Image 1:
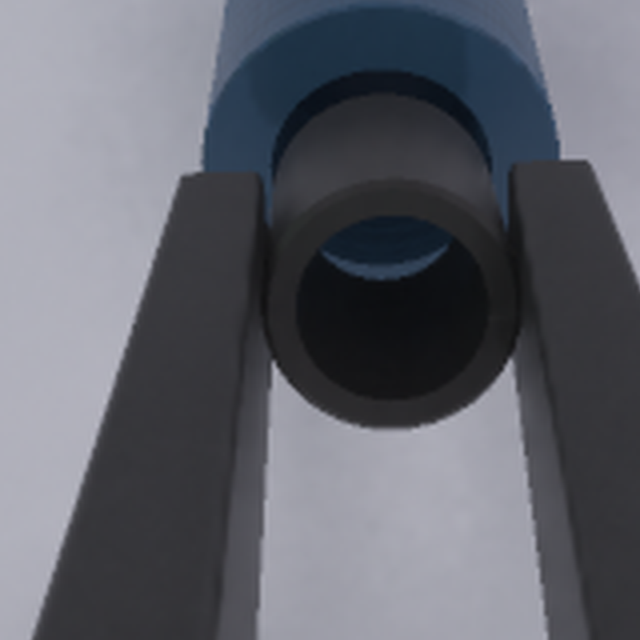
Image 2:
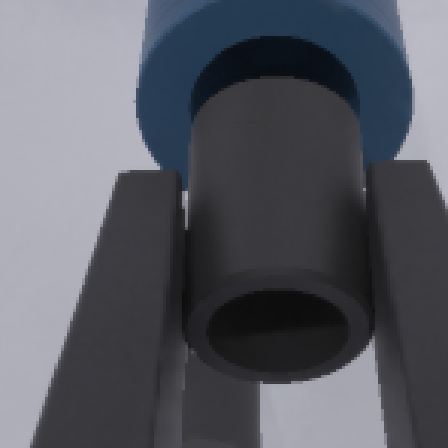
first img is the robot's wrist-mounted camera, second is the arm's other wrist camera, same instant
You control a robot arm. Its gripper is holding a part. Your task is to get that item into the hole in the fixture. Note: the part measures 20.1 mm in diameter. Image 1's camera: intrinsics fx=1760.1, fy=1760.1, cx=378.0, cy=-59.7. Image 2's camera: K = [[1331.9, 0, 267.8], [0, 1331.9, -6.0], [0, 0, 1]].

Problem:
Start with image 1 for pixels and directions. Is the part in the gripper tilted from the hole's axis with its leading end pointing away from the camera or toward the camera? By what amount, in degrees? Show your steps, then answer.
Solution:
Leading end at (382, 201)
20 mm back along its center line: (389, 276)
If it were straight, that would be at (387, 323)
The difference has a component of 43.9 px toward the camera
At about 10.76 px/mm, that's 43.9 / 10.76 = 4.1 mm
Its tail end leans asin(4.1 / 20) = 12° that way, so its leading end points away from the camera
Final answer: away, 12°
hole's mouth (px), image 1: (381, 169)
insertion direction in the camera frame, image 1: [-0.02, -0.35, 0.94]
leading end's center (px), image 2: (275, 137)
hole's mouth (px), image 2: (274, 108)
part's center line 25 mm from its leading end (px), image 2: (277, 314)
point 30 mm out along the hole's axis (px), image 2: (279, 273)
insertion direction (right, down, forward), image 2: [-0.01, -0.49, 0.87]
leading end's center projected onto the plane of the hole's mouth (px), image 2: (274, 108)
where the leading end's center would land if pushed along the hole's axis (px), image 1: (381, 170)
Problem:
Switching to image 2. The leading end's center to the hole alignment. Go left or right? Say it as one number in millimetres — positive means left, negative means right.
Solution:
0.0
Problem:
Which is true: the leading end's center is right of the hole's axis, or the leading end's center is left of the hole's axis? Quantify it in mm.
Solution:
0.0 mm
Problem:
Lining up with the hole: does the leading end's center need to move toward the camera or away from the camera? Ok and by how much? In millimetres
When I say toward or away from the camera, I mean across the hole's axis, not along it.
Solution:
0.0 mm
